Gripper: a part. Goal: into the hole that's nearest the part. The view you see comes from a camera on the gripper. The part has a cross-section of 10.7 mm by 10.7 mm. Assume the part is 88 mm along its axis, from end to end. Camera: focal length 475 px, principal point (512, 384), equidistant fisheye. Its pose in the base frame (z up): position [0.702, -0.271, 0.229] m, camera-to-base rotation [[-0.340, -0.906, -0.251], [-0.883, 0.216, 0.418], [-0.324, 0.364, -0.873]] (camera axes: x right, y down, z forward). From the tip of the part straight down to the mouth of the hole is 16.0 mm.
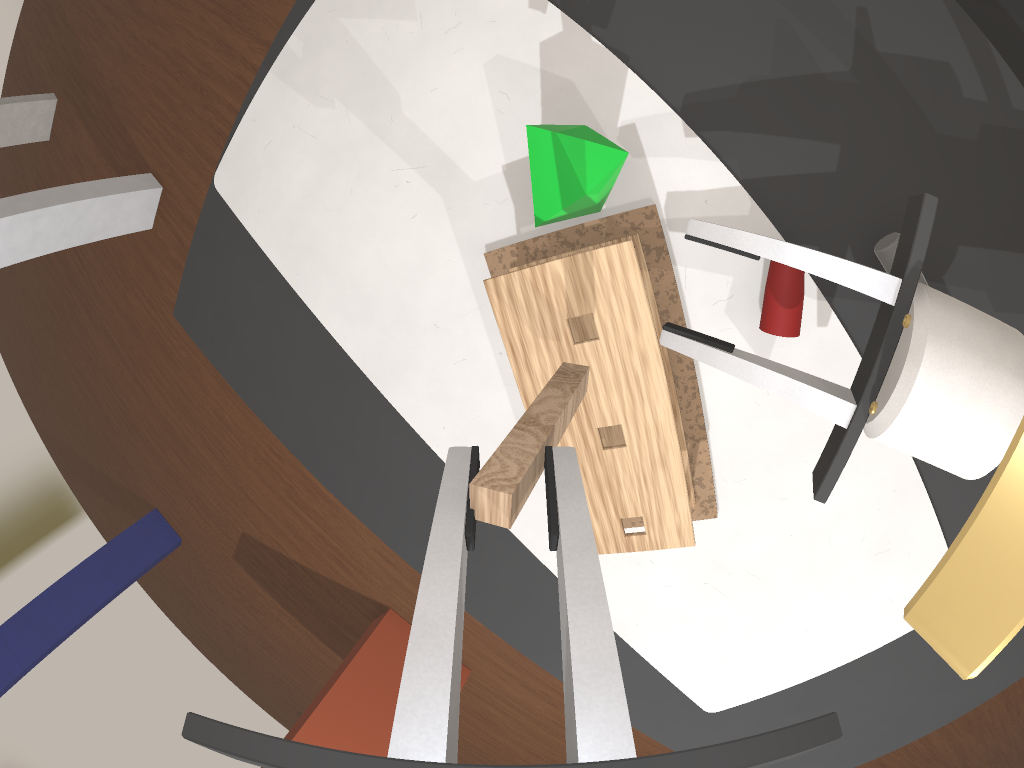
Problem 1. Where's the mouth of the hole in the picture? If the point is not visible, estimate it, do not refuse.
(582, 329)
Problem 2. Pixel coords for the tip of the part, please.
(575, 376)
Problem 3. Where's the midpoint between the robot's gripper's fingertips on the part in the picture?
(511, 454)
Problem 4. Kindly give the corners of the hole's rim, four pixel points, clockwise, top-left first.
(566, 319), (591, 313), (598, 338), (573, 344)
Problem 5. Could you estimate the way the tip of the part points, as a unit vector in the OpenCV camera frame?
[0.34, -0.37, 0.86]
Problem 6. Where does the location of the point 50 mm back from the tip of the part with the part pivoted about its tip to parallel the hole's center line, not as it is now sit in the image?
(541, 434)
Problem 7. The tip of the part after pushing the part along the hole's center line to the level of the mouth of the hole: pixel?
(582, 363)
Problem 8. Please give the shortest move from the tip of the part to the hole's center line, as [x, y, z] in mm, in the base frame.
[14.6, -4.7, 0.0]
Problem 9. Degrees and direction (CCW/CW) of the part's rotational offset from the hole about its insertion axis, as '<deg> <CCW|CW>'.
21 CW
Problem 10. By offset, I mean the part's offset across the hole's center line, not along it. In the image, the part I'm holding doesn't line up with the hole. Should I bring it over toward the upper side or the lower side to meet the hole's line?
upper
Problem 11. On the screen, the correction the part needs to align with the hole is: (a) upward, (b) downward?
(a) upward
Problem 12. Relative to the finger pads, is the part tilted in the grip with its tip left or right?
right
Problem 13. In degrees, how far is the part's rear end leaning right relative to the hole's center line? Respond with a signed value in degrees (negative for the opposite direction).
-1
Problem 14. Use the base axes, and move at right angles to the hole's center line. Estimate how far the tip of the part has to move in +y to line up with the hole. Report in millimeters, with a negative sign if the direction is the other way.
-4.7
